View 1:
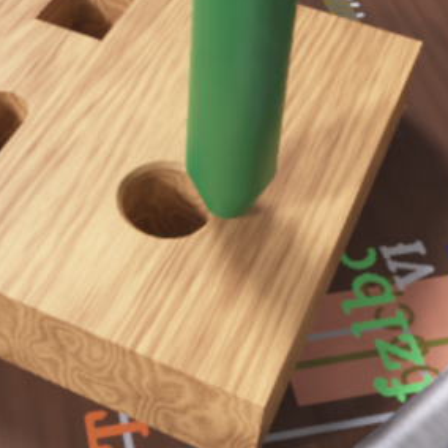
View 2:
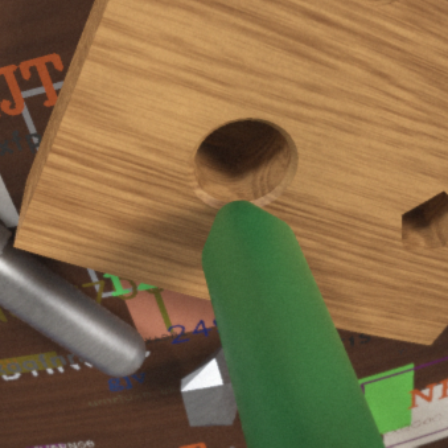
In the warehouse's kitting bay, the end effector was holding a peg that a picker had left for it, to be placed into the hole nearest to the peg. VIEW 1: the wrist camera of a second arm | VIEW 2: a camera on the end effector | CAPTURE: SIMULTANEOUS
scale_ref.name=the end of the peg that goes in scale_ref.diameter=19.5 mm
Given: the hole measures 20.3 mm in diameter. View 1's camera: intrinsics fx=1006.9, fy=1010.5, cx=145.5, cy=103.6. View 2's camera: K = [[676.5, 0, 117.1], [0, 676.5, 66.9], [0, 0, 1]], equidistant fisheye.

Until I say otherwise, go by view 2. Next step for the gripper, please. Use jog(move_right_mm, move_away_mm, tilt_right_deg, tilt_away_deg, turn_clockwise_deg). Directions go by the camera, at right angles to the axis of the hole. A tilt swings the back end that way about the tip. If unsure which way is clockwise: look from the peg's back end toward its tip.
jog(4.0, -12.4, -4, 0, 0)
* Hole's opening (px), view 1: [168, 198]
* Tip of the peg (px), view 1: [227, 202]
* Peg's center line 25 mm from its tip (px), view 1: [234, 116]
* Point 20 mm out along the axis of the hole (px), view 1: [171, 135]
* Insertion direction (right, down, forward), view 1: [-0.02, 0.72, 0.69]
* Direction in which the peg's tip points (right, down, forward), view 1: [-0.01, 0.76, 0.65]
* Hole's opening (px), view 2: [243, 166]
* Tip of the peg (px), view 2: [237, 218]
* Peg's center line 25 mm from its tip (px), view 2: [264, 298]
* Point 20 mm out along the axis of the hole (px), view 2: [260, 228]
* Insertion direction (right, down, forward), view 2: [0.00, -0.43, 0.90]
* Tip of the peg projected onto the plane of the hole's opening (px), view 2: [236, 217]
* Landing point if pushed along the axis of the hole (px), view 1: [227, 204]

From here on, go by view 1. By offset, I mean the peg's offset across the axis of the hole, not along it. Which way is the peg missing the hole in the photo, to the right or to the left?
It's missing it to the right.

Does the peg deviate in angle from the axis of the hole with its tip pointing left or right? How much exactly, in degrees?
1.3 deg right

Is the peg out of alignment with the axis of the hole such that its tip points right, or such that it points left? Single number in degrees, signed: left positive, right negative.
-1.3
